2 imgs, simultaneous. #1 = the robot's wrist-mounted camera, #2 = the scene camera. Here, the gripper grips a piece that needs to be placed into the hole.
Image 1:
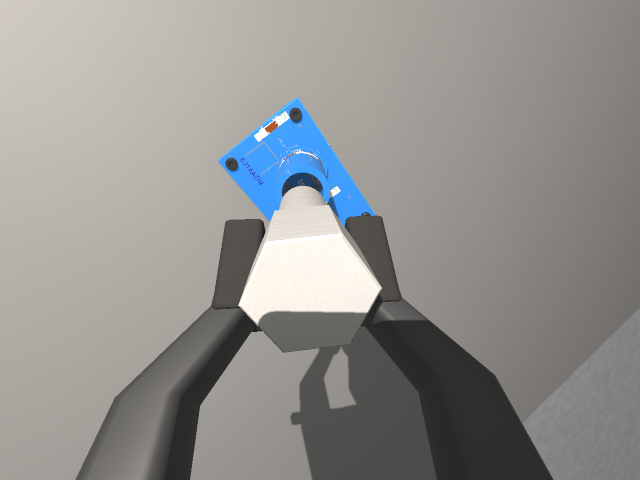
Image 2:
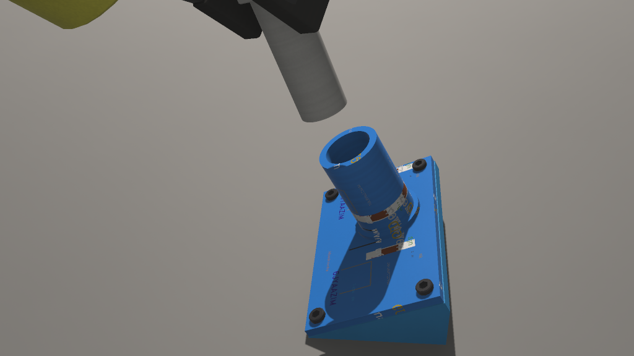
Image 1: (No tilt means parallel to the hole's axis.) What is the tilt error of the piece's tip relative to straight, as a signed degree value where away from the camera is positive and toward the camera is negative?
+9°
